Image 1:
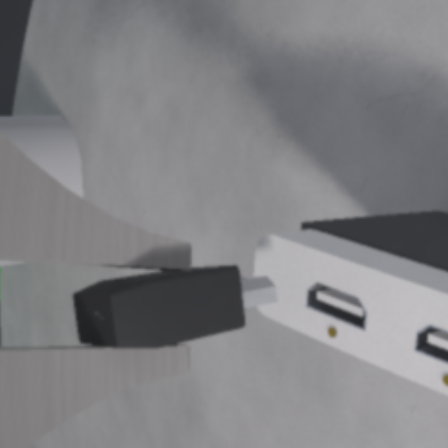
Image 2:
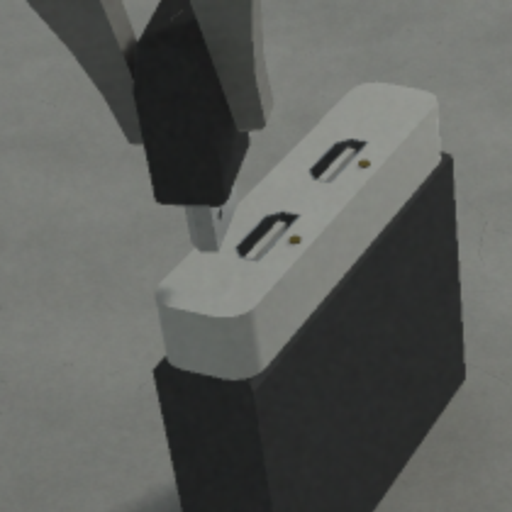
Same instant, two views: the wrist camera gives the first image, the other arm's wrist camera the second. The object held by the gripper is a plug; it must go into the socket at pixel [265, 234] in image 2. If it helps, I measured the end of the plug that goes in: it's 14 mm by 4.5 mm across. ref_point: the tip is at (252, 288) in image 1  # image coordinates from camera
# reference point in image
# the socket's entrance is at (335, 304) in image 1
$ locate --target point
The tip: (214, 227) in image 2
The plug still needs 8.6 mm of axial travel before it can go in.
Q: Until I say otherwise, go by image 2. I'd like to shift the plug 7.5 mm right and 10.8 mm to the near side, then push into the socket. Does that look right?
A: Not yet. That move goes the wrong way. Turn the plug 16° clockwise, as seen from its back end. Move the plug 7.5 mm right and 10.8 mm to the far side. Then push it straight in.
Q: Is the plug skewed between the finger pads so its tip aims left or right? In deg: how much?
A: Left, 10°
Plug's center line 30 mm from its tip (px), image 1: (106, 316)
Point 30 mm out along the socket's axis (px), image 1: (199, 337)
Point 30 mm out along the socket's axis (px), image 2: (239, 57)
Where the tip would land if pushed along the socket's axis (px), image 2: (222, 276)
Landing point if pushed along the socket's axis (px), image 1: (287, 282)
